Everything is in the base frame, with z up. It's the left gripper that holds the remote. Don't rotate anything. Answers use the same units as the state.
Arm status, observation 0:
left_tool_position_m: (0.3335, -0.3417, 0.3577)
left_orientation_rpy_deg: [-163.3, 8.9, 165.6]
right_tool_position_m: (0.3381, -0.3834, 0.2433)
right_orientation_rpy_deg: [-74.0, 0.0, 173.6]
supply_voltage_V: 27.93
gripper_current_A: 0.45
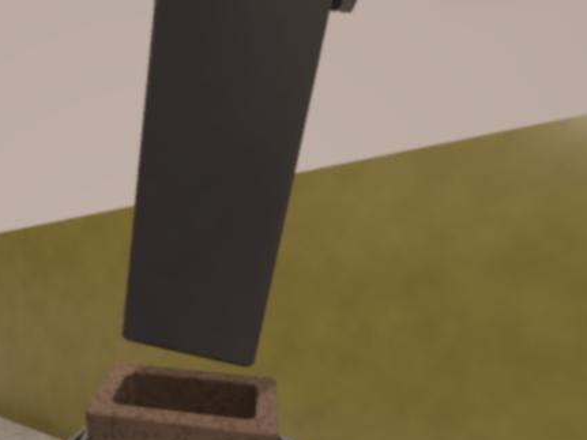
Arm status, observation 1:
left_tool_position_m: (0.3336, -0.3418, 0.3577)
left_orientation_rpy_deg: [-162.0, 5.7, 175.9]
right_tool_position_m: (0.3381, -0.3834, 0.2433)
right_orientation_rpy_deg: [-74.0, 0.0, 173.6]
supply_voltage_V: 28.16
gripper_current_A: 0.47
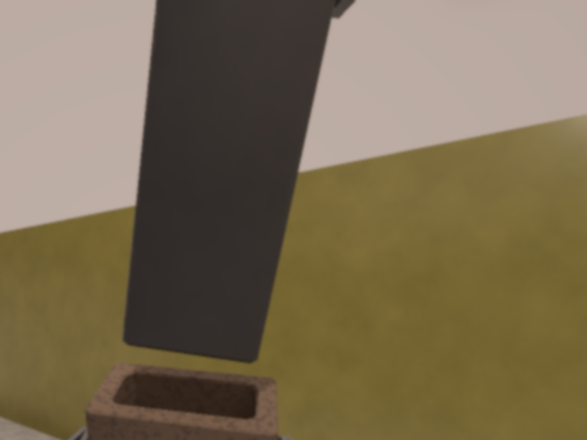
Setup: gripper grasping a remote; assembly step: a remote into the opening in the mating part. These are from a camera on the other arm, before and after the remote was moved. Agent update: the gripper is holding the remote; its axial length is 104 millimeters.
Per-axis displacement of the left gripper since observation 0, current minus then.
(0.0001, -0.0001, 0.0000)
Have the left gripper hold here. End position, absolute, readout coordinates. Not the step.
(0.3336, -0.3418, 0.3577)
